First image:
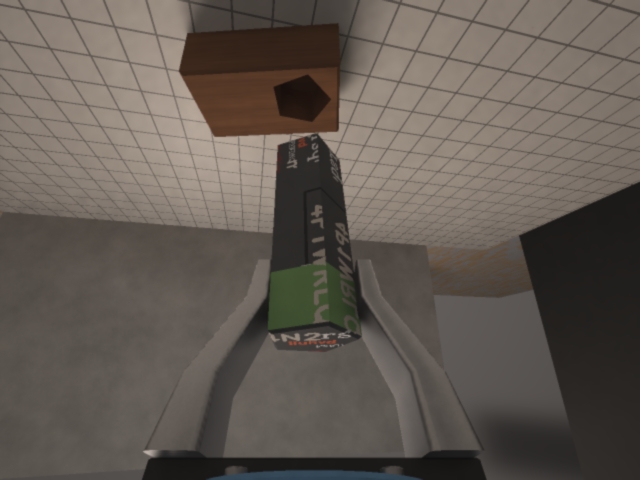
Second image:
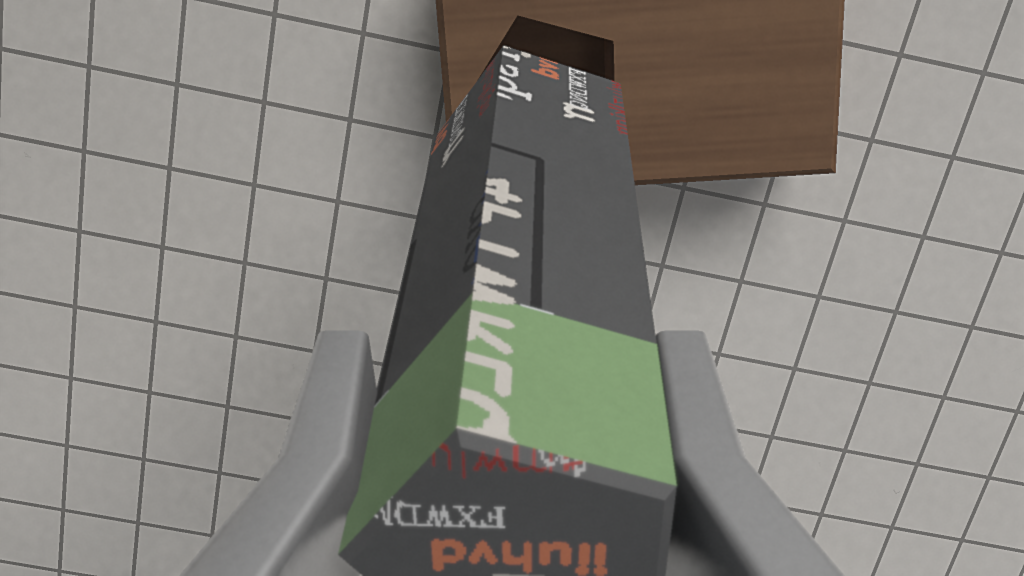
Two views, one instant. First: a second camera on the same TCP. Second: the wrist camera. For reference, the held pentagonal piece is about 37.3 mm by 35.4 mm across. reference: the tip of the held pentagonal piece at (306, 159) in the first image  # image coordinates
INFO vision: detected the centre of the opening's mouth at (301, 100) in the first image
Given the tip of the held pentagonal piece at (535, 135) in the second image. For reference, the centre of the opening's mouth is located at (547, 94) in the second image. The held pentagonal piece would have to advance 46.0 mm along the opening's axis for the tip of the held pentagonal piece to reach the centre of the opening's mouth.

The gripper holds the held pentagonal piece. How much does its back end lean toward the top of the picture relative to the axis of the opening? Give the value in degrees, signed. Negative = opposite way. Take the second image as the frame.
-13
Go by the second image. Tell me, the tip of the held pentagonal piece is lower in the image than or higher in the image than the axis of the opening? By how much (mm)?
0 mm
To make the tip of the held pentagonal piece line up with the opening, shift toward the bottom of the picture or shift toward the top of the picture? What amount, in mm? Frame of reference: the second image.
0 mm
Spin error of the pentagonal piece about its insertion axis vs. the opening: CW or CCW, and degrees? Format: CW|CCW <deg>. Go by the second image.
CW 4
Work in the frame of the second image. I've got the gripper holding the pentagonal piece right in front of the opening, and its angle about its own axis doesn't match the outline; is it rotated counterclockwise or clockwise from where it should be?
It's rotated 4° clockwise from where it should be.
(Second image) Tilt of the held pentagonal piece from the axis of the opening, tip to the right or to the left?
right
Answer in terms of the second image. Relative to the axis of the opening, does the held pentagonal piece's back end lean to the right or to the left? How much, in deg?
left, 2°
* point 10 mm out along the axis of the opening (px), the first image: (300, 112)
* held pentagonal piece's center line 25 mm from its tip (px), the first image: (307, 189)
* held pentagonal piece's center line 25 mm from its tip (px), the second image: (533, 197)
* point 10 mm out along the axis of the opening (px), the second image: (549, 102)
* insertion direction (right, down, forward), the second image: [0.00, -0.35, 0.94]
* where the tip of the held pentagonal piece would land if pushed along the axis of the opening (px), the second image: (531, 95)
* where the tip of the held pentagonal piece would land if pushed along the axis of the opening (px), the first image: (307, 100)
